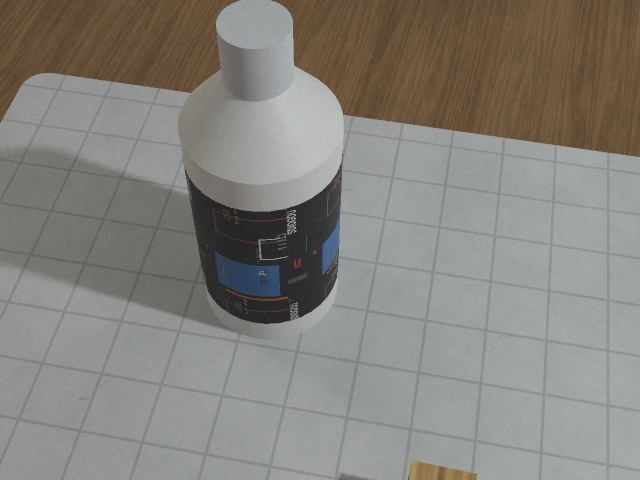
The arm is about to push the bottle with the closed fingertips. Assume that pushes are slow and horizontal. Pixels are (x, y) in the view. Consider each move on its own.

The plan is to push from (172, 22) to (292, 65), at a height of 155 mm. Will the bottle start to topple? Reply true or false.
true

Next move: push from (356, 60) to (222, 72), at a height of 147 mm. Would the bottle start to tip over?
Yes.
